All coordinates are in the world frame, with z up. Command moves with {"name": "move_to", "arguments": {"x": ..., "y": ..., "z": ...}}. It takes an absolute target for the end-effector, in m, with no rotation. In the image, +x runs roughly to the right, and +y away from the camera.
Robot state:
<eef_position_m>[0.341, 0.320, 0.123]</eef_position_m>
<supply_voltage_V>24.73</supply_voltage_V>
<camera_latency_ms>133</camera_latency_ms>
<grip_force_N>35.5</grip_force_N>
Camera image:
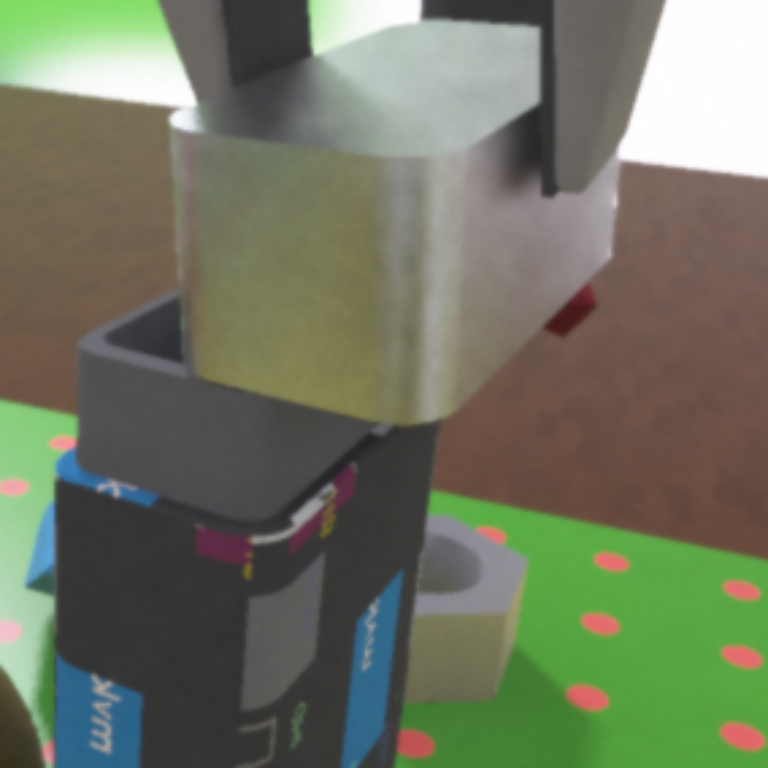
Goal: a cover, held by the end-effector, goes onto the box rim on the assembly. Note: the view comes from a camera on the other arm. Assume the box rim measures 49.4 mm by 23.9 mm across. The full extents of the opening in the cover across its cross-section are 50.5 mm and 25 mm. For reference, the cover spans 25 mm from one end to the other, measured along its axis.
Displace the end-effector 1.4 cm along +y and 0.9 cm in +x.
{"name": "move_to", "arguments": {"x": 0.350, "y": 0.334, "z": 0.123}}
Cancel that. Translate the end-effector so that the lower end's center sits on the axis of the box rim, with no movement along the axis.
{"name": "move_to", "arguments": {"x": 0.326, "y": 0.325, "z": 0.123}}
